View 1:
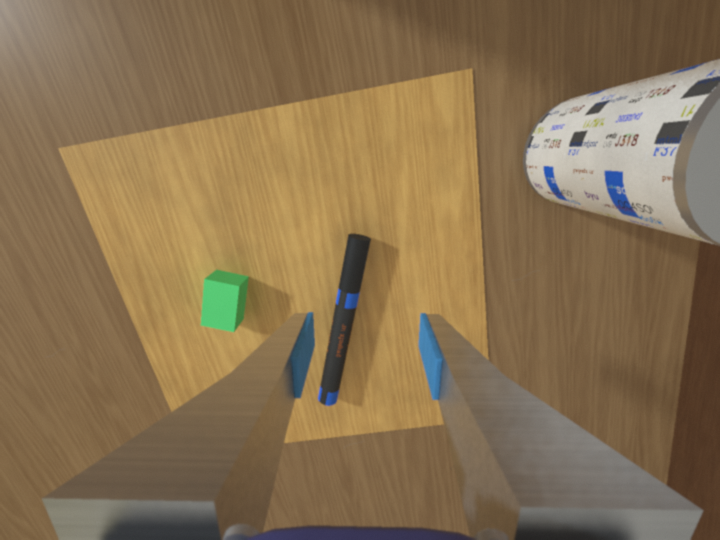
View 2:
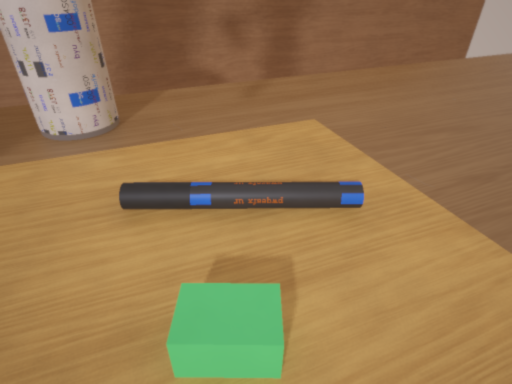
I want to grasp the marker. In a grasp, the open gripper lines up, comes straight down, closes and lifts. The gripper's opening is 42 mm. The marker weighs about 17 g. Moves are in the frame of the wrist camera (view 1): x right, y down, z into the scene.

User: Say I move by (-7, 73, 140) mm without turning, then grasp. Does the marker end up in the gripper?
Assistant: No

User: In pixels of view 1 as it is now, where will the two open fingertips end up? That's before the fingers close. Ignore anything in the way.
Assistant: (328, 388) and (380, 389)

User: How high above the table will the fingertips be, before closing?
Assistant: 9 mm

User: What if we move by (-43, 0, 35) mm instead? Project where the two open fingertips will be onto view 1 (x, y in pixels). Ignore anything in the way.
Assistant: (238, 316) and (321, 317)
